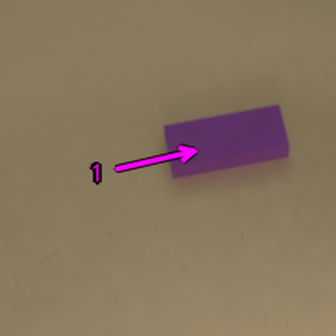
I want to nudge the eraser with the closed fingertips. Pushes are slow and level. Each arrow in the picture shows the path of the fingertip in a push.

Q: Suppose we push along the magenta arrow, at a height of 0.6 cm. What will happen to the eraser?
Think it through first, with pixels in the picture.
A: The push goes from (117, 168) to (194, 151).
In the picture, it goes mostly right.
The center of mass is at (226, 141).
The push's line passes through the center of mass.
Pushing right, through the center of mass, slides it with almost no turn.
Answer: It slides along with almost no turn.
